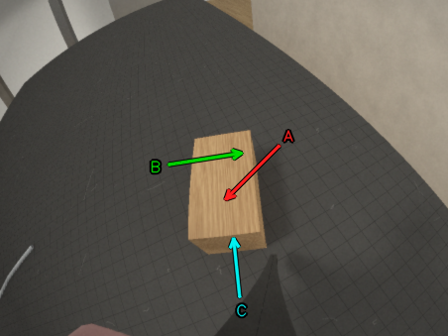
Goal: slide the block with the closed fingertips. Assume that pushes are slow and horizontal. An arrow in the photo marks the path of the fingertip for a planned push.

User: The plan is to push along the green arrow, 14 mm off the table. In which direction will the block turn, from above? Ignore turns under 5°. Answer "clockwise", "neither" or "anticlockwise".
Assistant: clockwise
